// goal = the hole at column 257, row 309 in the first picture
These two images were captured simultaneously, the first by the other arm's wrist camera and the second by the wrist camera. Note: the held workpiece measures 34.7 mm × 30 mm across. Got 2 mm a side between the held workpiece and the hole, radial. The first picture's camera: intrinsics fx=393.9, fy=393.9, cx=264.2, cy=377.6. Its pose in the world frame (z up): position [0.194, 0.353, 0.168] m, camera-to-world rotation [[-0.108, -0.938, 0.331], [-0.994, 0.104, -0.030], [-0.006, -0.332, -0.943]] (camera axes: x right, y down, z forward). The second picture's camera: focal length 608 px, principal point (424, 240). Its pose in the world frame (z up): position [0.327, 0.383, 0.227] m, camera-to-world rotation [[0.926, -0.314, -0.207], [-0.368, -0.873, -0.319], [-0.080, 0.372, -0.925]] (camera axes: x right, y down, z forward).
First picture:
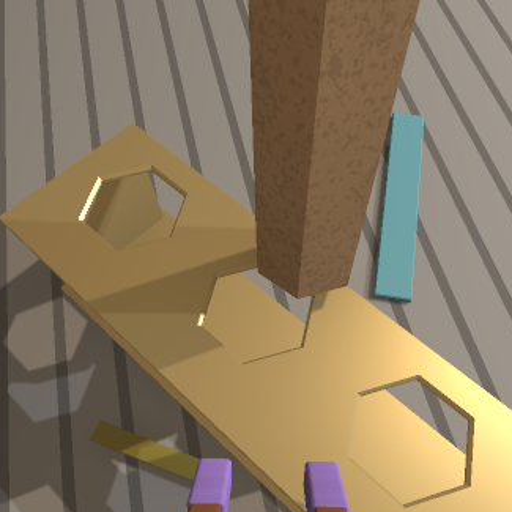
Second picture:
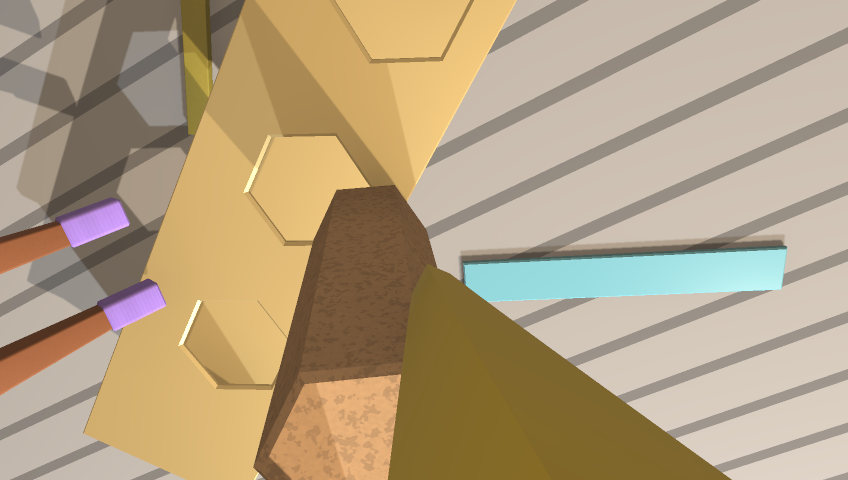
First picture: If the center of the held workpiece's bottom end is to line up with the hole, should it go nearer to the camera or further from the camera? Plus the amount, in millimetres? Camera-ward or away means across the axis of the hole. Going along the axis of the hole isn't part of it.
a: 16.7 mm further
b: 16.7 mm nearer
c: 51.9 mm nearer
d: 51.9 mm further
b
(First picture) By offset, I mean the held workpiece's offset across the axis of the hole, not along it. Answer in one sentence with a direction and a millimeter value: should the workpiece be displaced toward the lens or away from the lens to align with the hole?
It should be displaced 16.7 mm toward the lens.
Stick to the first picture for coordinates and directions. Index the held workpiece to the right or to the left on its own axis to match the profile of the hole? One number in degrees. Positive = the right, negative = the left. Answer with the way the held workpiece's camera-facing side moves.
-1
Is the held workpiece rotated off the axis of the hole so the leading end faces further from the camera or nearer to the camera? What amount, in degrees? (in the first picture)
10 degrees nearer
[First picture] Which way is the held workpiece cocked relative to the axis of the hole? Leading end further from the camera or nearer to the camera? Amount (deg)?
10 degrees nearer
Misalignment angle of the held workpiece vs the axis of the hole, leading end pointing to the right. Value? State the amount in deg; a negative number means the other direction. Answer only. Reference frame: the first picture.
1
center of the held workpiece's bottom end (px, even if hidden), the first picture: (305, 263)
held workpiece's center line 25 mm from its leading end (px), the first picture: (312, 198)
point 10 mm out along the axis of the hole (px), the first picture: (256, 293)
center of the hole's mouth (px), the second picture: (308, 191)
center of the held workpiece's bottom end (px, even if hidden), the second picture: (370, 233)
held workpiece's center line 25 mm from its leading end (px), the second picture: (370, 263)
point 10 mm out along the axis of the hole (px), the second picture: (300, 201)
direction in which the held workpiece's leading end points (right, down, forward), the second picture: [-0.08, -0.33, 0.94]
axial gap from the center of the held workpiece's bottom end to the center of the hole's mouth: 3.8 mm
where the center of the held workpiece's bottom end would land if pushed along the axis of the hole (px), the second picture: (372, 229)
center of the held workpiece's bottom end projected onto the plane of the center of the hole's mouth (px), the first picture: (304, 269)
